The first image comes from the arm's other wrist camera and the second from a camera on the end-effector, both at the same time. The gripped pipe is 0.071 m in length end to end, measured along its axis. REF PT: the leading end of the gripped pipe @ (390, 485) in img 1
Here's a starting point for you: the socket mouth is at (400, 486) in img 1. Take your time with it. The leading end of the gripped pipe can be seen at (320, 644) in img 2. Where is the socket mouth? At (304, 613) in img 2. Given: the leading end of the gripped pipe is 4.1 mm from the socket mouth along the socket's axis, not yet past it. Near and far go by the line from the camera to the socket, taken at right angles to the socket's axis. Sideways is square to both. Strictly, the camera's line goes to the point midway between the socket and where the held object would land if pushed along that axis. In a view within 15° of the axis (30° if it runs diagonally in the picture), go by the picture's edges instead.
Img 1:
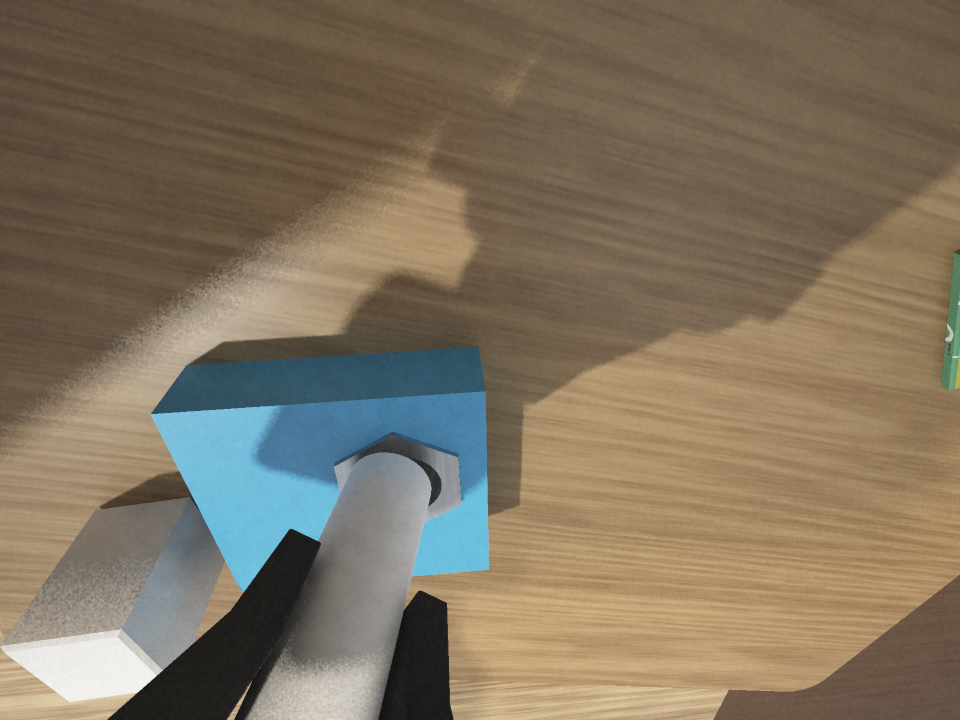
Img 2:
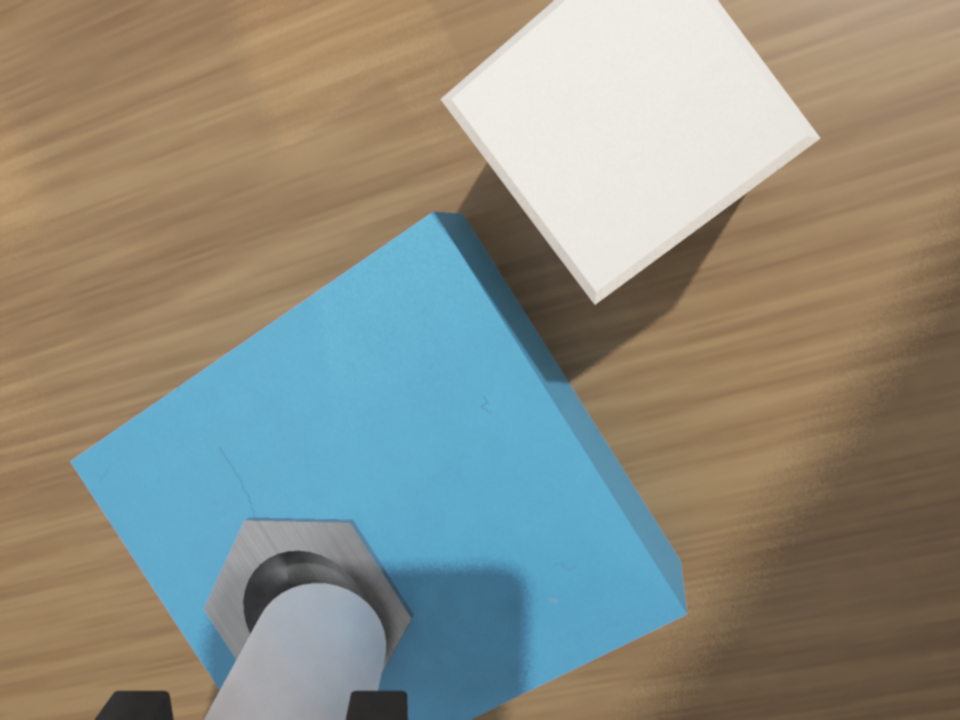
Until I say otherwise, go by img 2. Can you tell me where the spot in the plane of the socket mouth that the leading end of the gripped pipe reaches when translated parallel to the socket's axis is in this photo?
(329, 633)
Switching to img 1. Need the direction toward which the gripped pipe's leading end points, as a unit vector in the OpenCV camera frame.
[0.08, -0.45, 0.89]
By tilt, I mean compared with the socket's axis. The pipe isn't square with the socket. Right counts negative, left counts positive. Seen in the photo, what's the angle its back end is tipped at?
9.9°
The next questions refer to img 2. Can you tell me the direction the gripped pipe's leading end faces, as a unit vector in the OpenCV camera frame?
[0.00, -0.18, 0.98]
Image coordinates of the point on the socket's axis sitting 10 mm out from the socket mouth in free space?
(279, 641)
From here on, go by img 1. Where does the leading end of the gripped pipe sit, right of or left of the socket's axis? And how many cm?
left, 0.29 cm
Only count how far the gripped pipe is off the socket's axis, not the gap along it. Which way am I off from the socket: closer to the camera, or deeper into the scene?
Closer to the camera.
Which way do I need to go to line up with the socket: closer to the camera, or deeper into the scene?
Deeper into the scene.
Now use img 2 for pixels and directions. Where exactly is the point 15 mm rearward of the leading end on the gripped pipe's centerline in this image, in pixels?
(301, 696)
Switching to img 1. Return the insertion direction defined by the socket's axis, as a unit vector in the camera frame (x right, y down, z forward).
[-0.08, -0.55, 0.83]
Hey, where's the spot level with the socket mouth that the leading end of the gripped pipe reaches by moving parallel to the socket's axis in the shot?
(391, 474)
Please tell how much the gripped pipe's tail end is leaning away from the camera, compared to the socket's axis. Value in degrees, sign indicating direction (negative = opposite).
-5.4
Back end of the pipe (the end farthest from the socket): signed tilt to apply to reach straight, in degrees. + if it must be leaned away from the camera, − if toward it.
5.4°
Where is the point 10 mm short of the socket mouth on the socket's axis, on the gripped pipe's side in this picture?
(398, 515)
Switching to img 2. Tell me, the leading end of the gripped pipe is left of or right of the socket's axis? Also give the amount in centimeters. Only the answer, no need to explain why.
right, 0.56 cm
